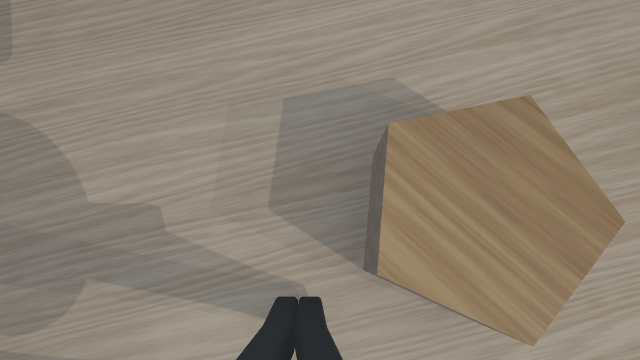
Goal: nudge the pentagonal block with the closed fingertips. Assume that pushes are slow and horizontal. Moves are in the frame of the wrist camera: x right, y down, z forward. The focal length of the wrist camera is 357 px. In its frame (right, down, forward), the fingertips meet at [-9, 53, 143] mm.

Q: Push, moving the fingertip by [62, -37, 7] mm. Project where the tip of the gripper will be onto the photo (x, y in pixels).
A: [447, 218]

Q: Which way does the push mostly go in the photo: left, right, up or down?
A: right

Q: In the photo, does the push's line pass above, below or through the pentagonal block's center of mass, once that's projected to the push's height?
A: Through it

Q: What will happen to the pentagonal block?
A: It slides along with almost no turn.

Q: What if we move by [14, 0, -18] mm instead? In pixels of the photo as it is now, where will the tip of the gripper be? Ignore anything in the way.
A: [335, 330]
